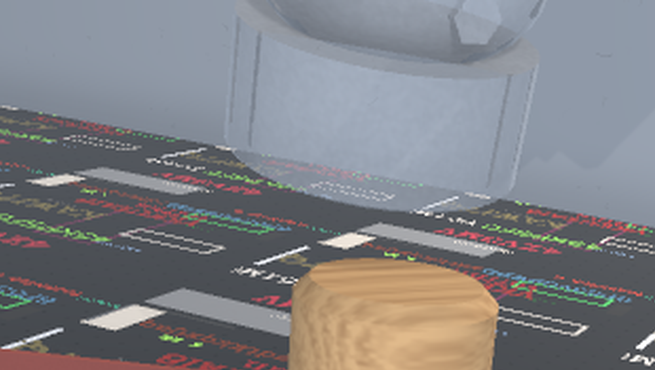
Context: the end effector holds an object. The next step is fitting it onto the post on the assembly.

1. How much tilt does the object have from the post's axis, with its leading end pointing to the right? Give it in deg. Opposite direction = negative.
-3.8

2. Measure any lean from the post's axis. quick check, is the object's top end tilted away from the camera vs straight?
no

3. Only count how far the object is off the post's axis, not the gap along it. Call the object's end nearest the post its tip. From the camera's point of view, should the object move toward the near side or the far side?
Toward the far side.

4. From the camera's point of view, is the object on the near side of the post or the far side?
The near side.
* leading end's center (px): (371, 155)
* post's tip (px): (397, 280)
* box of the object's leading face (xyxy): [224, 106, 513, 213]
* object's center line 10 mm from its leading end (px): (384, 66)
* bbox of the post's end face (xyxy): [309, 258, 484, 305]
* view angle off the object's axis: 71.3 deg
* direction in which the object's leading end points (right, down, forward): [-0.17, 0.82, 0.55]
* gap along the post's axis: 16.0 mm
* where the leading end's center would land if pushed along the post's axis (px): (360, 294)
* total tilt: 10.1 deg
